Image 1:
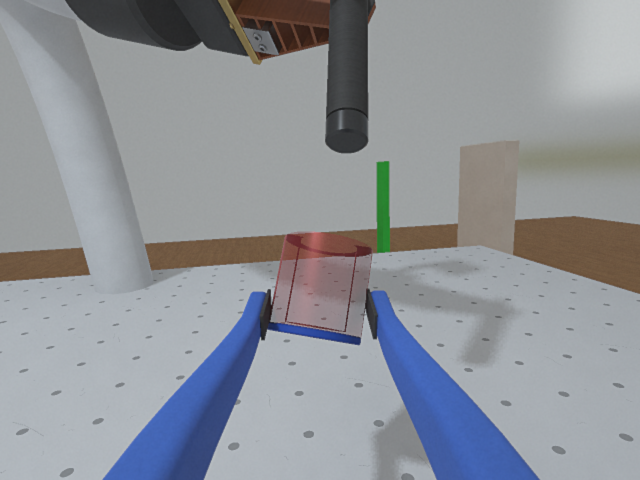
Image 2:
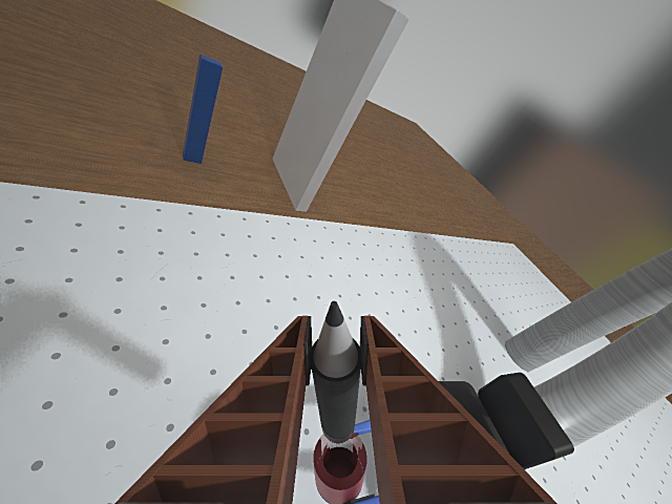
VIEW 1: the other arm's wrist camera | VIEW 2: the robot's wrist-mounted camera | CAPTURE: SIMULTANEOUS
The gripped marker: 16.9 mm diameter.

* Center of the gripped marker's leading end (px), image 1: (346, 143)
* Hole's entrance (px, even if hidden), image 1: (328, 245)
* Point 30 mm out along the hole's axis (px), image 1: (341, 169)
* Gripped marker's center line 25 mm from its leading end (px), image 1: (347, 90)
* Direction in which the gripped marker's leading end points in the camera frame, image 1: [-0.04, 0.95, -0.31]
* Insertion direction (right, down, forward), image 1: [-0.16, 0.95, -0.25]
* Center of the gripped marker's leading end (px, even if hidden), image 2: (338, 424)
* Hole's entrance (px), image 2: (340, 456)
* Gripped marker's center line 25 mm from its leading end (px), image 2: (337, 407)
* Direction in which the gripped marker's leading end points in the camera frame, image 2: [0.02, 0.72, 0.70]
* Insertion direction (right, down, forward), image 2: [-0.01, 0.81, 0.59]
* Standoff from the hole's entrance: 41.9 mm
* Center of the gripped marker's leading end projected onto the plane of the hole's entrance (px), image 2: (337, 456)
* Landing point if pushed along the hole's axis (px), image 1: (329, 246)

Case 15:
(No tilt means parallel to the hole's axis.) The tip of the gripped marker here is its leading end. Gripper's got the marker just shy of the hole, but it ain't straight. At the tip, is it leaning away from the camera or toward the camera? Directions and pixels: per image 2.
Away

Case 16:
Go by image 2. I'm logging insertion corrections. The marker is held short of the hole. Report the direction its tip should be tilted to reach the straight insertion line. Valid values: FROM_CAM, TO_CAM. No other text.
TO_CAM

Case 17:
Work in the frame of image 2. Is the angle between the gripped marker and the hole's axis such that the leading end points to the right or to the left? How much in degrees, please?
1° right

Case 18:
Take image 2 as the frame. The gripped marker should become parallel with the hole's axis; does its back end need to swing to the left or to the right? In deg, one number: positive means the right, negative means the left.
1
